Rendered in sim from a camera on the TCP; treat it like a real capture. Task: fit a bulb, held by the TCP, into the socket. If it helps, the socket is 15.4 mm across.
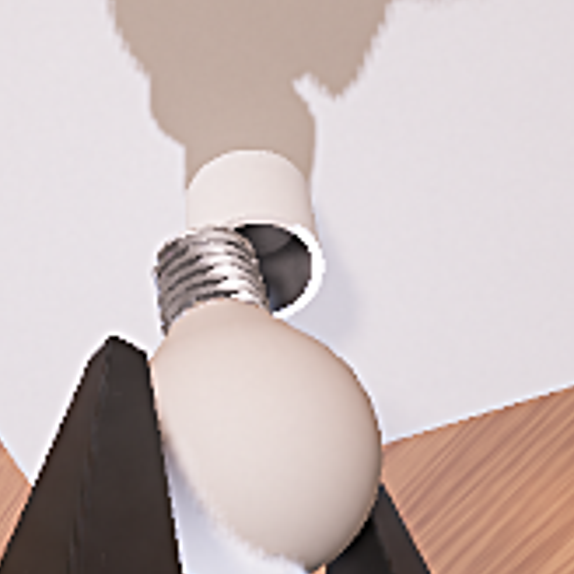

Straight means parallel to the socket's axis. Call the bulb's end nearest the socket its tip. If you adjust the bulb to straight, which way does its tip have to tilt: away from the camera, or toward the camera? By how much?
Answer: Away from the camera, 8.6 degrees

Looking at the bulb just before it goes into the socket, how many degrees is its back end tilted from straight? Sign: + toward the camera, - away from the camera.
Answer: -8.6°

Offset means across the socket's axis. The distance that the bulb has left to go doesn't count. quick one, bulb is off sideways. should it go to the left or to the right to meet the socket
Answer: to the right

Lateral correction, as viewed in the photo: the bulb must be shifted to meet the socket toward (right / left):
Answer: Right

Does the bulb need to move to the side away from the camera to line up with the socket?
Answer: Yes

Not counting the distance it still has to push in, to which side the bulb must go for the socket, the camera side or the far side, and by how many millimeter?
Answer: To the far side, 4.0 mm.

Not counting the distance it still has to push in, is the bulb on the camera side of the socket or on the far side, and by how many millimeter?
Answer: On the camera side, 4.0 mm.

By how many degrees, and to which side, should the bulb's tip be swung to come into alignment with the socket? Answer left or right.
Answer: 5.9 degrees, right
